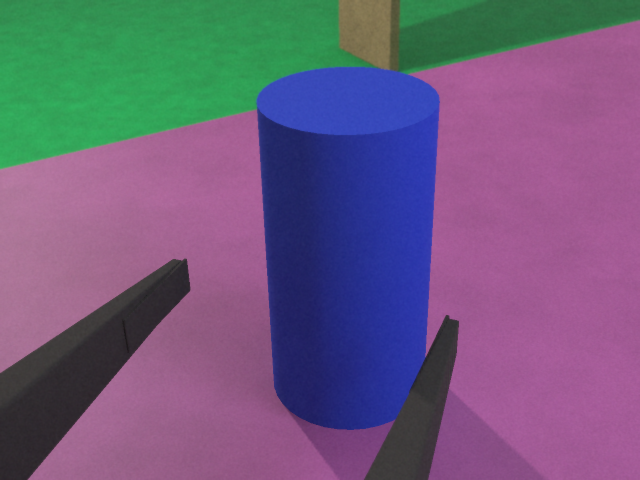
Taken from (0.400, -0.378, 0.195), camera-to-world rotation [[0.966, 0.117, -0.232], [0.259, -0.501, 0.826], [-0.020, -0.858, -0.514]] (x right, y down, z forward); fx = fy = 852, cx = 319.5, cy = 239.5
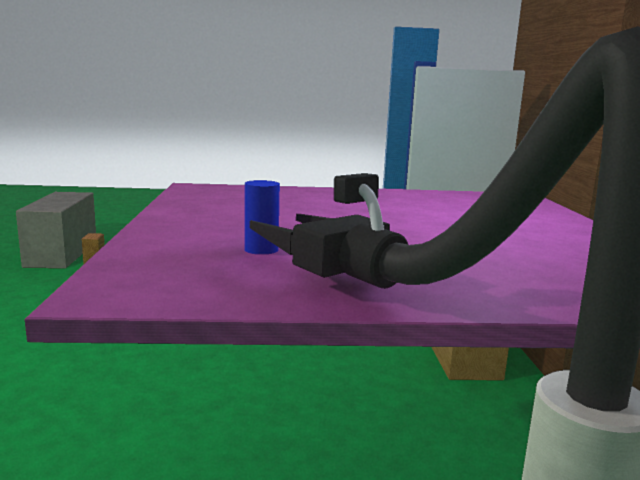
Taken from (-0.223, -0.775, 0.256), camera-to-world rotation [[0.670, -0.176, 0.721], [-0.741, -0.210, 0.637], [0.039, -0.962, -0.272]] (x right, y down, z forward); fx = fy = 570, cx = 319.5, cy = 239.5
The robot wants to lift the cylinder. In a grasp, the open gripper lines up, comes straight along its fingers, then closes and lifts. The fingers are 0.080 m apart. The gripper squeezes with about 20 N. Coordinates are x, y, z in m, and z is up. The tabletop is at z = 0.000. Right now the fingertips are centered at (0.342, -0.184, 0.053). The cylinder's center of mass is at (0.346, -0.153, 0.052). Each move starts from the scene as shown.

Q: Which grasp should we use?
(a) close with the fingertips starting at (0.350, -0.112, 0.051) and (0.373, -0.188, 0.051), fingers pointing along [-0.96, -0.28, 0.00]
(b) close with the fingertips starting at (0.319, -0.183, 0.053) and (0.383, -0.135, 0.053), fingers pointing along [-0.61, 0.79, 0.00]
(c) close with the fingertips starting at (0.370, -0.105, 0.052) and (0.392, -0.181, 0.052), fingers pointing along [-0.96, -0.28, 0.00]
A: (b)

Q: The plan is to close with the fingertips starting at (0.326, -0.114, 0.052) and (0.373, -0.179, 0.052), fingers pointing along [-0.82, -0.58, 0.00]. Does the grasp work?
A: Yes

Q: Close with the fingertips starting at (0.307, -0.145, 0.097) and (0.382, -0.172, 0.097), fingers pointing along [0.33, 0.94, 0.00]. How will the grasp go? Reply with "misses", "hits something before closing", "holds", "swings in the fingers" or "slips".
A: holds

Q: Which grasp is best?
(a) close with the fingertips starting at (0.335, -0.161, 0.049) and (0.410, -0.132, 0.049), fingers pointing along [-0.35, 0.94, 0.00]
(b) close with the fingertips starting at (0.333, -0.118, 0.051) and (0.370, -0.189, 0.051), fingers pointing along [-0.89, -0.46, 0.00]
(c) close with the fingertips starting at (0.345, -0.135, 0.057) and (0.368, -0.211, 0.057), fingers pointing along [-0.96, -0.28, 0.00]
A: (b)

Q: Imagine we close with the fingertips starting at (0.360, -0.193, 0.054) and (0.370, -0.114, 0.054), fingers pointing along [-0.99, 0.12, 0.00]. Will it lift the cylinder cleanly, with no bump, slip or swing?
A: No.

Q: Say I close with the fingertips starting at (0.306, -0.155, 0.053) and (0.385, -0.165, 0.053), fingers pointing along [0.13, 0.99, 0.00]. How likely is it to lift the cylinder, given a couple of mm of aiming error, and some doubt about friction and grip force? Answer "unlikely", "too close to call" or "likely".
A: too close to call
